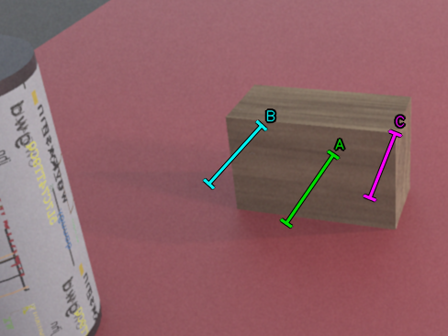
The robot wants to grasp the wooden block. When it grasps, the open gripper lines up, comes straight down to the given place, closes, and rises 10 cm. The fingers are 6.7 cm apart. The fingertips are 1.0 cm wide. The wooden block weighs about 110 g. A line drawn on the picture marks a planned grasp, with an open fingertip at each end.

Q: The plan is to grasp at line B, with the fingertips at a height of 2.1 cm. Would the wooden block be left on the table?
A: Yes
